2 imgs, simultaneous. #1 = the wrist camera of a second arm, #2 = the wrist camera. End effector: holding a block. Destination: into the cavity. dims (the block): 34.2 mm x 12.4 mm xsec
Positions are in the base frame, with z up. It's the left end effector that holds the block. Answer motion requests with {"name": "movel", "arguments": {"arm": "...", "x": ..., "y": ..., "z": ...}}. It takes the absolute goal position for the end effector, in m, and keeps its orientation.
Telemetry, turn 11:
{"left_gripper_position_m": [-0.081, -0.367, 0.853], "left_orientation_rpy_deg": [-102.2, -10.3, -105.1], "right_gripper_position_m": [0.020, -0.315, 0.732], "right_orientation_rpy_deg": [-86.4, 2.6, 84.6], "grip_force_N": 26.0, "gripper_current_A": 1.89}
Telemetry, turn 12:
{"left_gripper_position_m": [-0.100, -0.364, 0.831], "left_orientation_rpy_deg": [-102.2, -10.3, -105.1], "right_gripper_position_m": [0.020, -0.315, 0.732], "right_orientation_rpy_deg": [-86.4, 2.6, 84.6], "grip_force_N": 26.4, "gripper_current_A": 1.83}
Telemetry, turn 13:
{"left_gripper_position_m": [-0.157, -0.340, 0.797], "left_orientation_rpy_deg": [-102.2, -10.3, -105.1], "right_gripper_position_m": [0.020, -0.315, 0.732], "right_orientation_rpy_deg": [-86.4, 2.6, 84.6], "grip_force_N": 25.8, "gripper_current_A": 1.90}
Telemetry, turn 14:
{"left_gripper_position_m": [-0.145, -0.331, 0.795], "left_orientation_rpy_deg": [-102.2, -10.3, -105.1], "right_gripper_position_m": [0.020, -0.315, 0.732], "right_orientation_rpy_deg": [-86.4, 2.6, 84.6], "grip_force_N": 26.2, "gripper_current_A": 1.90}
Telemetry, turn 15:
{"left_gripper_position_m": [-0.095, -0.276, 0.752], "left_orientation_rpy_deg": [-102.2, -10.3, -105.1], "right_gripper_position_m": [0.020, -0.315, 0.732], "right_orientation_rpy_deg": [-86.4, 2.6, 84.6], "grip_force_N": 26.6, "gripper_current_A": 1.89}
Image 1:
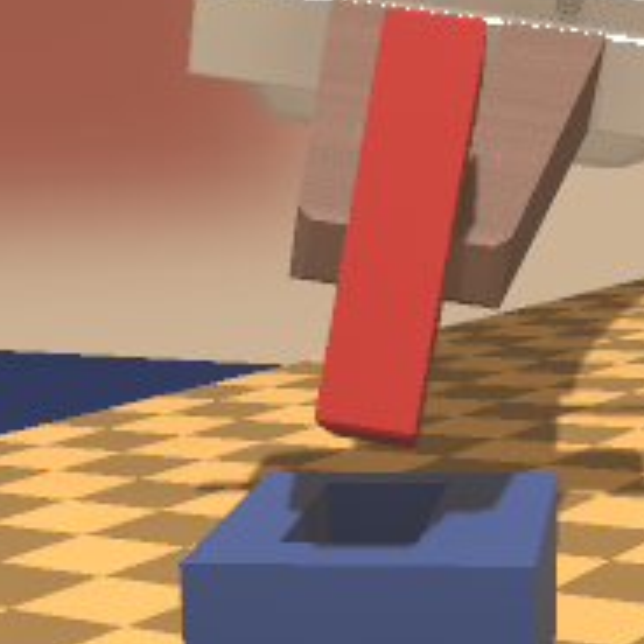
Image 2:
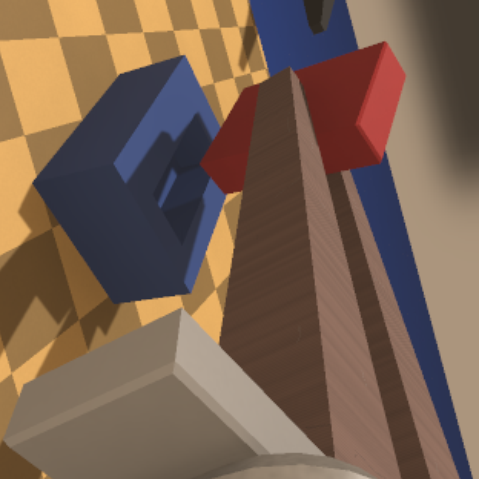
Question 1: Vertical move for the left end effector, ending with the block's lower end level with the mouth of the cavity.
{"name": "movel", "arguments": {"arm": "left", "x": -0.095, "y": -0.276, "z": 0.740}}
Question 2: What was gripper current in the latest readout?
1.89 A
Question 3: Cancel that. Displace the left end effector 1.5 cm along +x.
{"name": "movel", "arguments": {"arm": "left", "x": -0.080, "y": -0.276, "z": 0.752}}
